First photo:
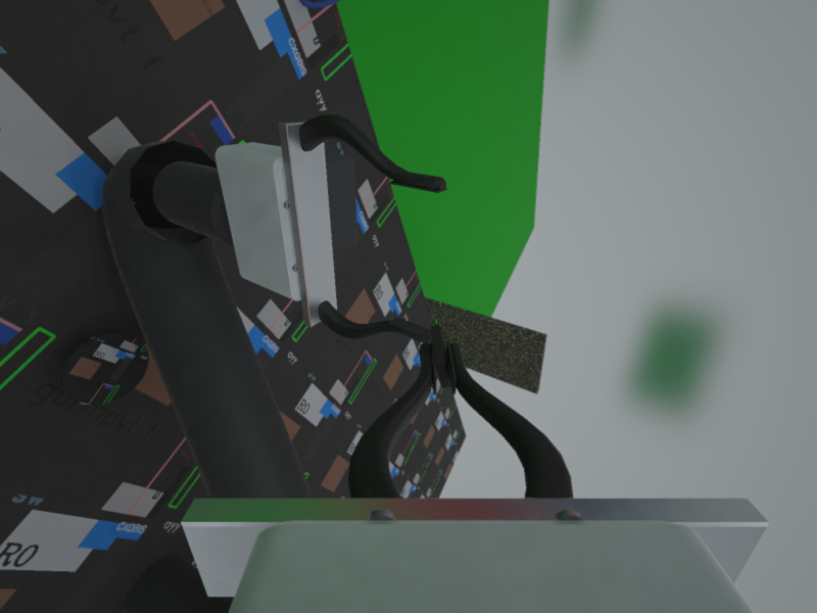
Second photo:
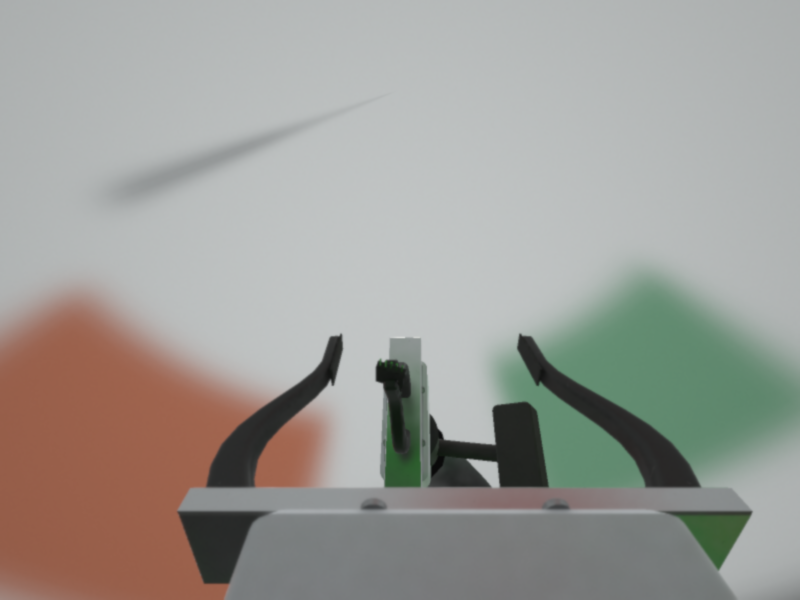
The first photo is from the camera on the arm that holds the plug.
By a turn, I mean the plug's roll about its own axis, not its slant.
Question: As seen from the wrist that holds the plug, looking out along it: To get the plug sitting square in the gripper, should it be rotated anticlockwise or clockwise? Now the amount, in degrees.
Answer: 15.8 degrees clockwise
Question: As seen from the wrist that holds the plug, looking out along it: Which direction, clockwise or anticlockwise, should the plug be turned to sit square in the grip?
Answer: Clockwise
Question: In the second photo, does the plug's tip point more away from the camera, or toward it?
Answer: Toward
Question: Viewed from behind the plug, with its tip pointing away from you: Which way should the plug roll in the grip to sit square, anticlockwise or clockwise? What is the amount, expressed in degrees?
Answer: 15.8 degrees clockwise
